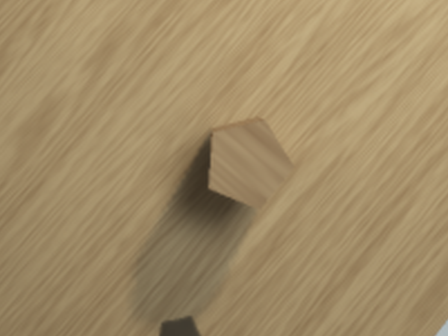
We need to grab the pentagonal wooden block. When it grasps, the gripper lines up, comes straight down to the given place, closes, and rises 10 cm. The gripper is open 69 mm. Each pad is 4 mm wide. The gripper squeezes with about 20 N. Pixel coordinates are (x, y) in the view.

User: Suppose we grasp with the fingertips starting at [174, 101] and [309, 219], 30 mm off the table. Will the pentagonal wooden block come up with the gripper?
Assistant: Yes
